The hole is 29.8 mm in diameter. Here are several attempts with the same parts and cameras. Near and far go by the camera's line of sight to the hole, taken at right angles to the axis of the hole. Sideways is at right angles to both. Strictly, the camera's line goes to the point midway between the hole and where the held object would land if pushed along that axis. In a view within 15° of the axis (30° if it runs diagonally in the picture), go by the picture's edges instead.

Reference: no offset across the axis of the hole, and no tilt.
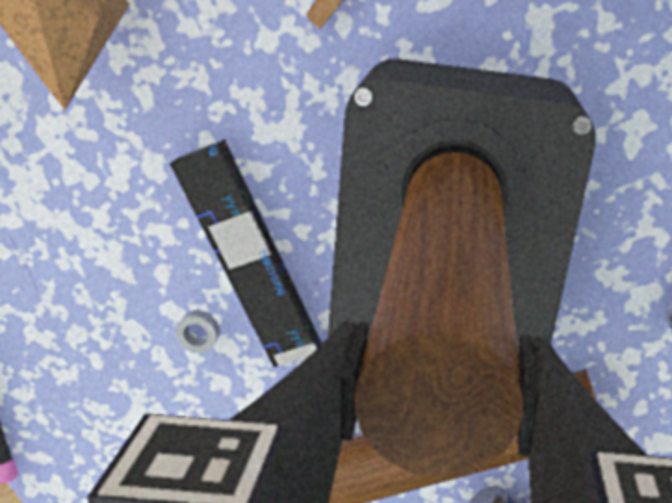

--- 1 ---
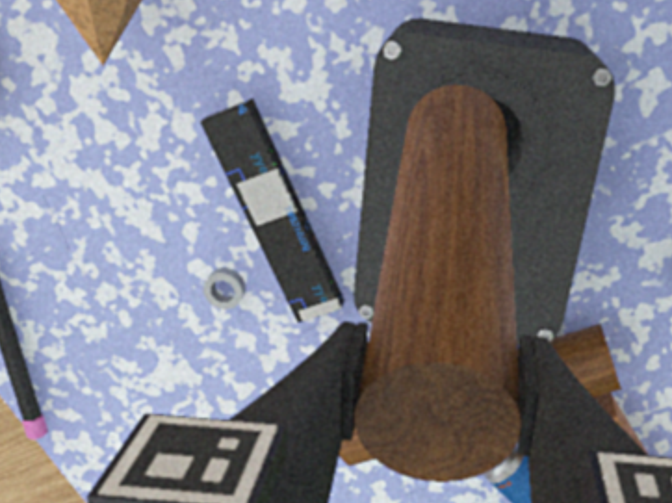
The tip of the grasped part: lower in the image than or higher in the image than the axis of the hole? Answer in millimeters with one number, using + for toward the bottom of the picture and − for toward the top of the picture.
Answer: -10
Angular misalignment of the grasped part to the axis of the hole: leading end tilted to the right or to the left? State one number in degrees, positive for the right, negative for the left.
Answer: 0
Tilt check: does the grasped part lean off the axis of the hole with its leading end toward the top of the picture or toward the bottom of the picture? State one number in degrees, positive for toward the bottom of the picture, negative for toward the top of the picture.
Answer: -11
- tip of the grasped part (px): (456, 133)

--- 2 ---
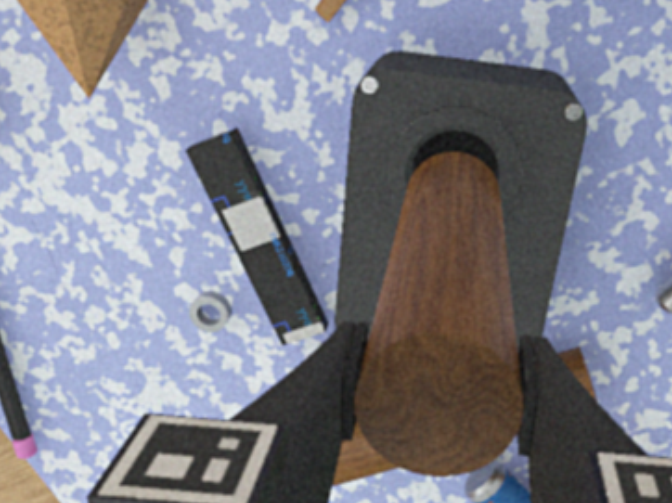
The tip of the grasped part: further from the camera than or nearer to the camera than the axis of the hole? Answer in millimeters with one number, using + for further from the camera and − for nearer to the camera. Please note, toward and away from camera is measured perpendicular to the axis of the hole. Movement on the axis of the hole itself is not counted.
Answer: 0
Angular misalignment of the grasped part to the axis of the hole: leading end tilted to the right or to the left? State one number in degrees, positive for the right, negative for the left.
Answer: 0
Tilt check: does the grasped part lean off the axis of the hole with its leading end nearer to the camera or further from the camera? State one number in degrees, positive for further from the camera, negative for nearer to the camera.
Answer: 0
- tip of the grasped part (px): (452, 199)

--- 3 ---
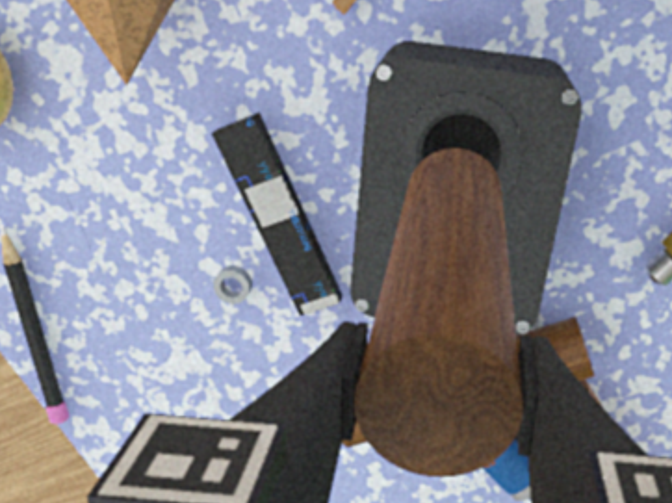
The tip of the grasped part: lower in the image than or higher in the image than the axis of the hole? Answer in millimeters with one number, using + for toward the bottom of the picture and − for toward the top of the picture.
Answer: -2
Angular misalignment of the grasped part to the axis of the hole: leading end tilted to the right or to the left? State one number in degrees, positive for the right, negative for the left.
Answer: 0
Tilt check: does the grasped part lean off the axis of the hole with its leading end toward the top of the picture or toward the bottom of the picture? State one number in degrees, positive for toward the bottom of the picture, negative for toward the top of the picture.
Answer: 0
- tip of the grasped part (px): (454, 195)

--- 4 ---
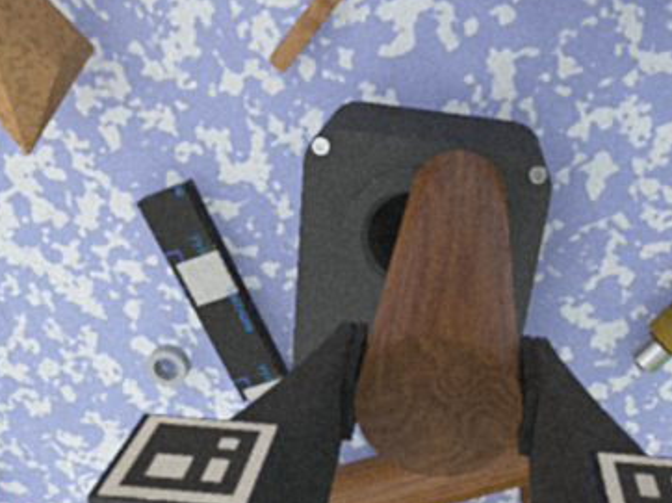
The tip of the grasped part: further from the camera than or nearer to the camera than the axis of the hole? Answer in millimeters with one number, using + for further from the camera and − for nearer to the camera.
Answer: -16
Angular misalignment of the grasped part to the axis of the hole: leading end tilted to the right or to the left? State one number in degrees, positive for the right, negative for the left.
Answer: 1
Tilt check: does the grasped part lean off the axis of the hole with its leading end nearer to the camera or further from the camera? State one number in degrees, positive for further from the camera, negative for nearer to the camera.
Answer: 0
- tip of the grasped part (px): (458, 197)

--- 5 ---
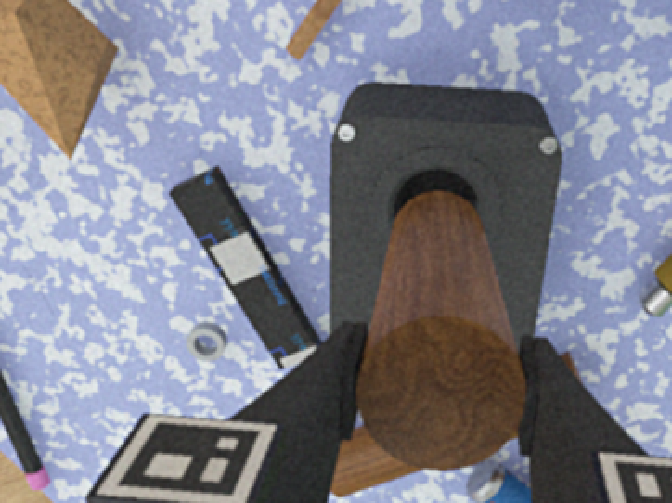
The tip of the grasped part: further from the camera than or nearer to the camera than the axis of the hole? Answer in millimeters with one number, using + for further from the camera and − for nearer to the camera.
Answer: -2
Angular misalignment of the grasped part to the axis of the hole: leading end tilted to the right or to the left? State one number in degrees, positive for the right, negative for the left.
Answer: 0
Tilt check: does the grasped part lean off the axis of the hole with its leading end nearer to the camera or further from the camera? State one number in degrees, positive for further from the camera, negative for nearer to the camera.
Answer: 11
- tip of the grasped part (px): (437, 237)

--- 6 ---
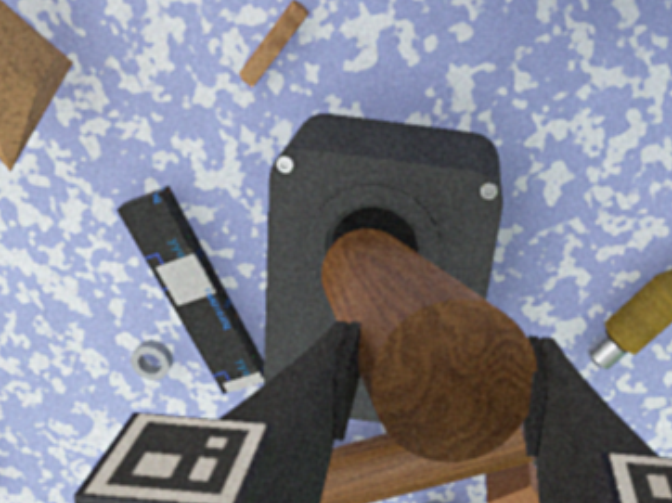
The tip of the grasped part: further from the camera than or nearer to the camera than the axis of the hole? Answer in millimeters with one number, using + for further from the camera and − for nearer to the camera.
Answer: 0
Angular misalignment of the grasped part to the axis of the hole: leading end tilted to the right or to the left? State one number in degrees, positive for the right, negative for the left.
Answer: -9
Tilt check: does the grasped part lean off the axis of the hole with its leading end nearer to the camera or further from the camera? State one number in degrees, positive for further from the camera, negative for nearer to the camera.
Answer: 19
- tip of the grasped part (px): (367, 274)

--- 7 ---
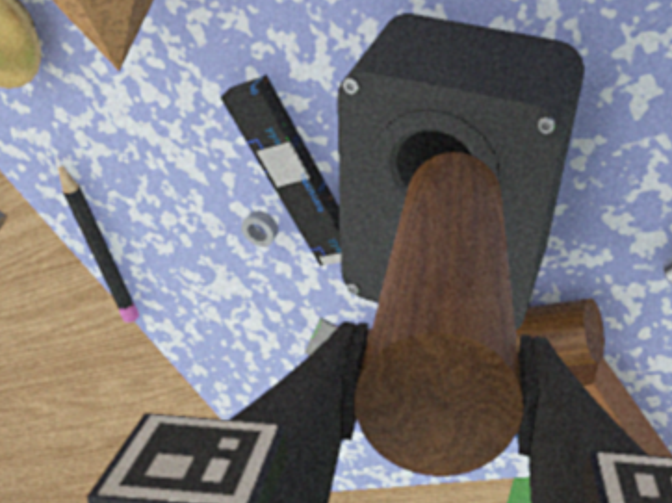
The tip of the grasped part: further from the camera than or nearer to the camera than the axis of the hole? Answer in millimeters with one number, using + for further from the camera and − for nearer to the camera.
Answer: -17
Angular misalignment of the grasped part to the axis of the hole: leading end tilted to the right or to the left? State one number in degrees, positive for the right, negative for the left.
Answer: -5
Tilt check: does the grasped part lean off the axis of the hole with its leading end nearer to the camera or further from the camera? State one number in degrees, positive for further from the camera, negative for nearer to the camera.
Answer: 22
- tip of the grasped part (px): (454, 199)
